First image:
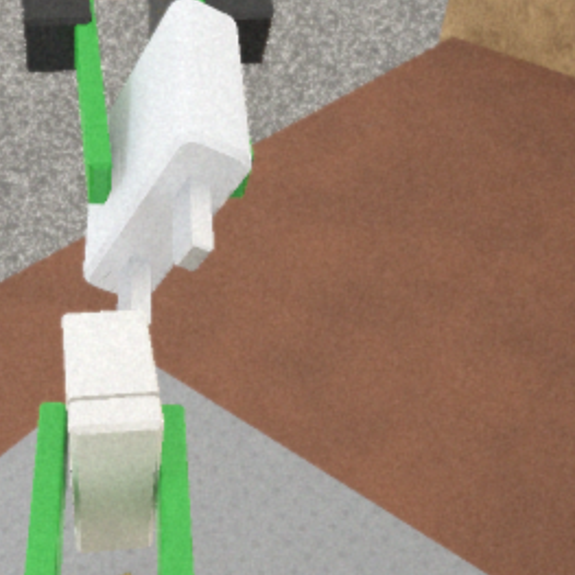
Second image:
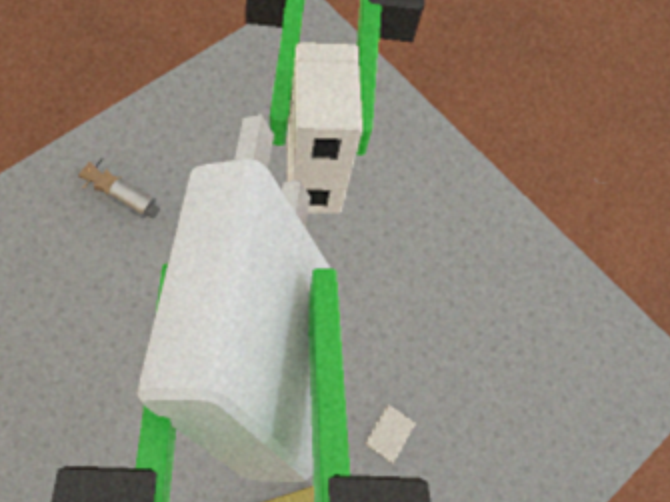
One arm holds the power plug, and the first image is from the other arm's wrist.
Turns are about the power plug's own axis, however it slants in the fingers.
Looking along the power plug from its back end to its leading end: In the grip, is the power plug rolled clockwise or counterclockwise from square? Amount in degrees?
Counterclockwise, 24°
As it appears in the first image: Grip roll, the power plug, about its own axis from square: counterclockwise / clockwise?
Clockwise
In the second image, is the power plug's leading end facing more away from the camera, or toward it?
Away
